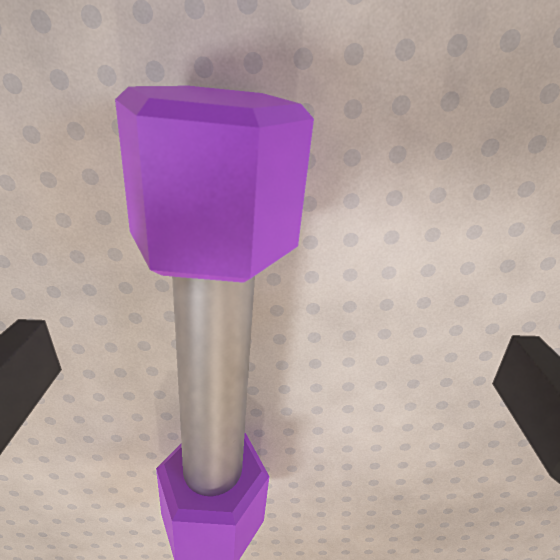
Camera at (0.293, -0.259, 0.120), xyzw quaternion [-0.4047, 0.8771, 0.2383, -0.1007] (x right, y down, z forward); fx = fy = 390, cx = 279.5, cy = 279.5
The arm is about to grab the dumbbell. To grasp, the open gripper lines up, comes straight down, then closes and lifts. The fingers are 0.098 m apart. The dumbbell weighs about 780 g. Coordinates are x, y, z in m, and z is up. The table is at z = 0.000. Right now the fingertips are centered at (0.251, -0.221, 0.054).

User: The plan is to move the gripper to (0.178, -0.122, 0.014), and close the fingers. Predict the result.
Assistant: It swings in the fingers, since they grip too far from its center of mass.
